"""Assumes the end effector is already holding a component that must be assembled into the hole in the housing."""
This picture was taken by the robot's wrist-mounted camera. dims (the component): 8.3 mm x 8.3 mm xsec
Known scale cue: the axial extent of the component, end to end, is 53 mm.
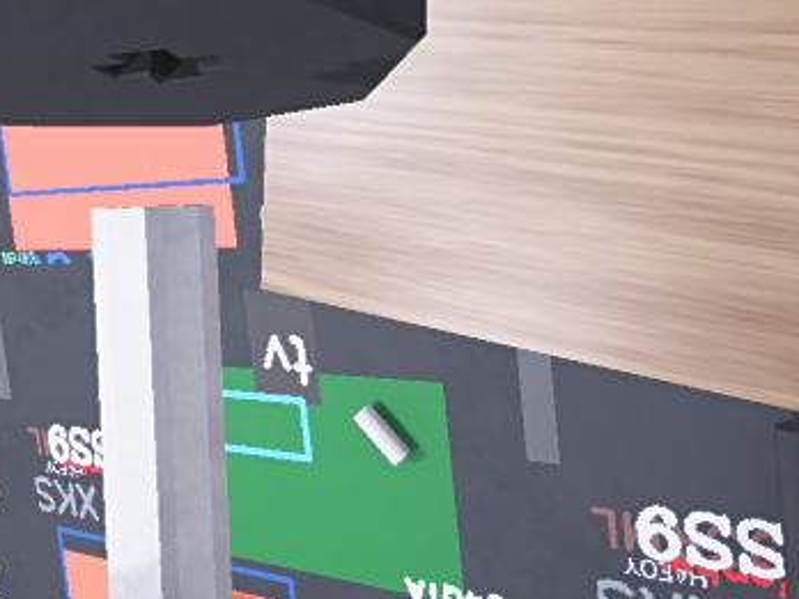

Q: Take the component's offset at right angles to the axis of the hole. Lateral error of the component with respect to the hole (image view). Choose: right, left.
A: Left
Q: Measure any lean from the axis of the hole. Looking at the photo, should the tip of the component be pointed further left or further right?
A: It should be pointed further right.
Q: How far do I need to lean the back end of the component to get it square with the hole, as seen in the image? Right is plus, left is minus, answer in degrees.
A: -3°
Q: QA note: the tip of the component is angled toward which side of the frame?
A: Left
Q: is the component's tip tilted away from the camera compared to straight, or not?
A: no
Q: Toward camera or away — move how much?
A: 2.0 mm away from the camera.
